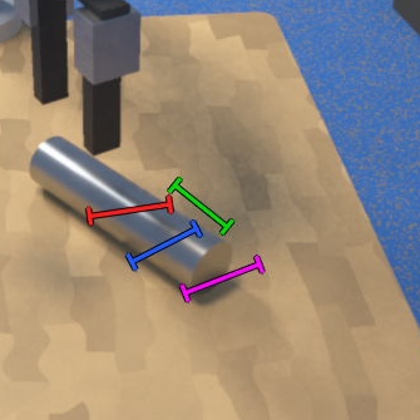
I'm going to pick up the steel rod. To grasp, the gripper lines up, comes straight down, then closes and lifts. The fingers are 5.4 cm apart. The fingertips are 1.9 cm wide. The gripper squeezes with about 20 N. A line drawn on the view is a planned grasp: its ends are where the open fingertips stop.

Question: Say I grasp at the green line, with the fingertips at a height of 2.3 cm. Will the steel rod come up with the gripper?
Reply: No
